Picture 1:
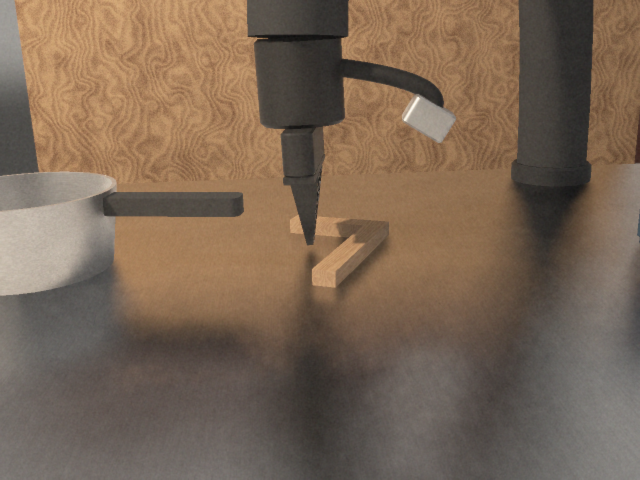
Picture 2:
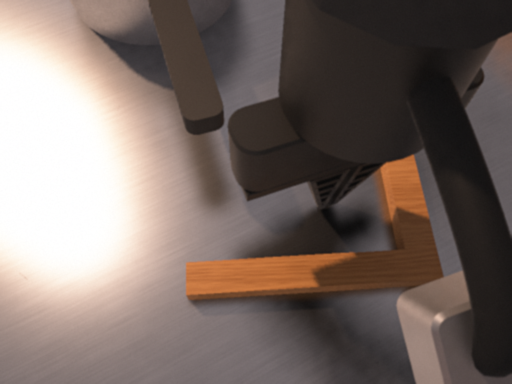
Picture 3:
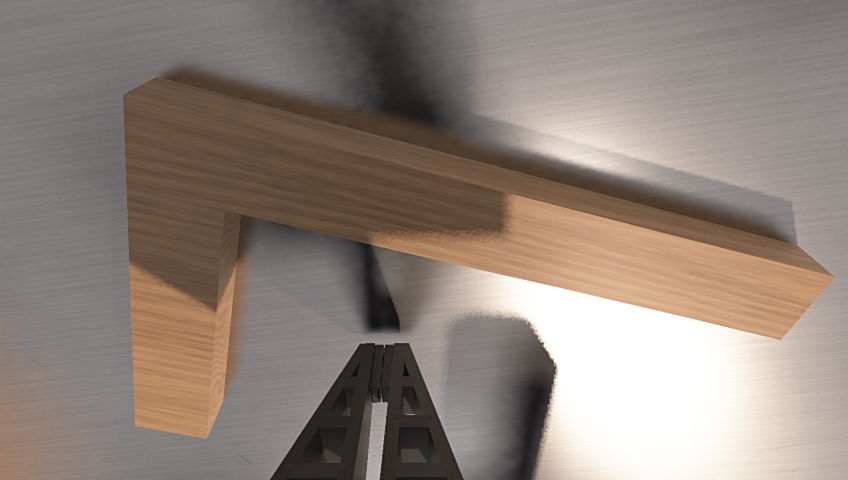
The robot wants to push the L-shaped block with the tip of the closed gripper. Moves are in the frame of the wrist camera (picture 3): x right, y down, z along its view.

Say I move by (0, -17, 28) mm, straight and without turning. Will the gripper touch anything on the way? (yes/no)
yes

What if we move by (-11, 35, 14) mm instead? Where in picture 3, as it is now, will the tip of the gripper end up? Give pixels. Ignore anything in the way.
(347, 466)

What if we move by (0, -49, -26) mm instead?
(375, 132)

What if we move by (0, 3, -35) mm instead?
(370, 408)
